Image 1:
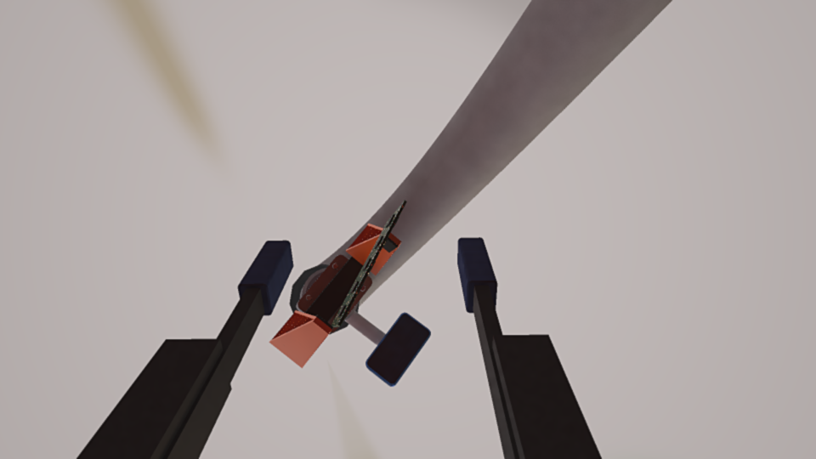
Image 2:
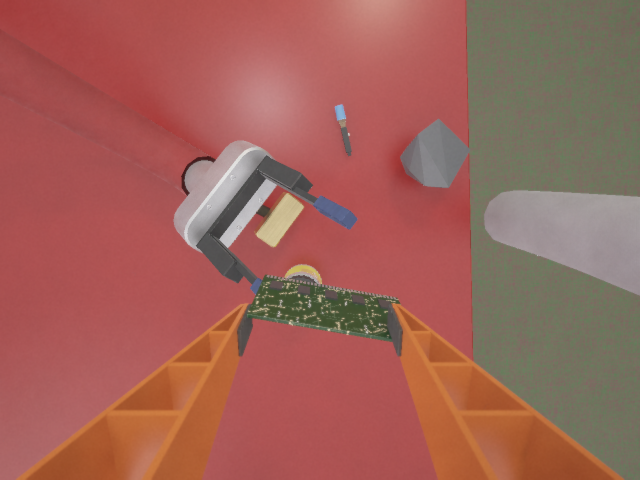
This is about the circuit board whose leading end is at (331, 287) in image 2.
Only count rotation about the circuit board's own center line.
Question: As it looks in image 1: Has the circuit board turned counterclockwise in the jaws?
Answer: yes
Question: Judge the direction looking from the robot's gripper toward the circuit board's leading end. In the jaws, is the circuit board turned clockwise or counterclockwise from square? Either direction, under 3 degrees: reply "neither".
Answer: clockwise
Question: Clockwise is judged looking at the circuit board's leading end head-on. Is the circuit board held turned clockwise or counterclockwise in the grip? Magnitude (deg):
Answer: counterclockwise, 11 degrees
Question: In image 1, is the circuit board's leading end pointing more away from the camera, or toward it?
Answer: toward
